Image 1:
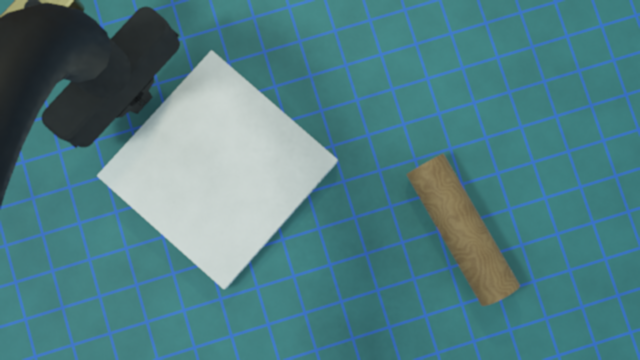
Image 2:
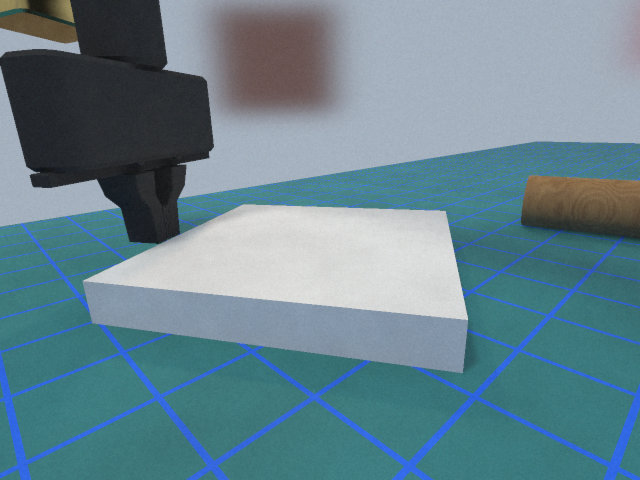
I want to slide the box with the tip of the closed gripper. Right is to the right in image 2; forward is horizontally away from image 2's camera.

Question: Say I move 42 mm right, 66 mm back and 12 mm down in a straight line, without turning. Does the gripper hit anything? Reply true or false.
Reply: true
